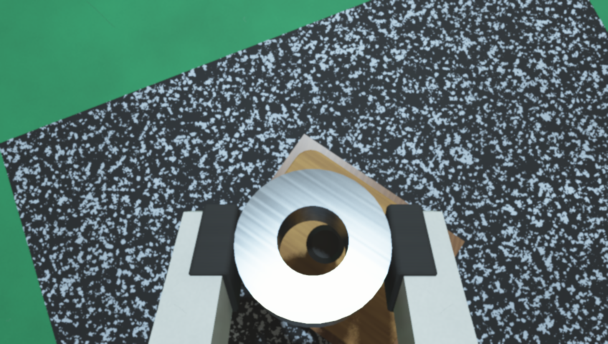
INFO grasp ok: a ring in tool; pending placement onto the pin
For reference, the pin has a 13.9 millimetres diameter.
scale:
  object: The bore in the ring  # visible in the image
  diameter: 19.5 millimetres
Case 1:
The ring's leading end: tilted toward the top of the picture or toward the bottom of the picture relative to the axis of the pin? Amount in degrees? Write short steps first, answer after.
Leading end at (312, 252)
10 mm back along its center line: (312, 242)
If it were straight, that would be at (312, 252)
The difference has a component of 9.8 px toward the top of the picture
At about 3.7 px/mm, that's 9.8 / 3.7 = 2.6 mm
Its tail end leans asin(2.6 / 10) = 15° that way, so its leading end points toward the bottom of the picture
=> 15 degrees down

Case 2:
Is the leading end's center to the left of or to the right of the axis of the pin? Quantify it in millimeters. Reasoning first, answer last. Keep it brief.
Leading end at (312, 252), pin at (325, 243)
Gap along the axis ≈ 24.3 mm
Pushed straight on, it lands at (312, 250)
Its miss has a component of 13.1 px to the left
Scale that way ≈ 2.83 px/mm
Offset = 13.1 / 2.83 = 4.6 mm
=> 4.6 mm left

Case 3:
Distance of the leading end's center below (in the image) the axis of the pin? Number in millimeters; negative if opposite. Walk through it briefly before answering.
Leading end at (312, 252), pin at (325, 243)
Gap along the axis ≈ 24.3 mm
Pushed straight on, it lands at (312, 250)
Its miss has a component of 7.0 px toward the bottom of the picture
Scale that way ≈ 2.87 px/mm
Offset = 7.0 / 2.87 = 2.4 mm
=> +2.4

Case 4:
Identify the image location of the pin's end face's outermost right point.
(339, 243)

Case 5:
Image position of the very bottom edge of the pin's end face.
(325, 258)

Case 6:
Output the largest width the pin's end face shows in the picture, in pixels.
28

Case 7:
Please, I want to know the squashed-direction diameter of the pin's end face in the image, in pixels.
28

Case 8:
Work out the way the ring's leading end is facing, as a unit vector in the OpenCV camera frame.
[0.00, 0.43, 0.90]

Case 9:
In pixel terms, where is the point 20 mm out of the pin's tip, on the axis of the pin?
(327, 243)
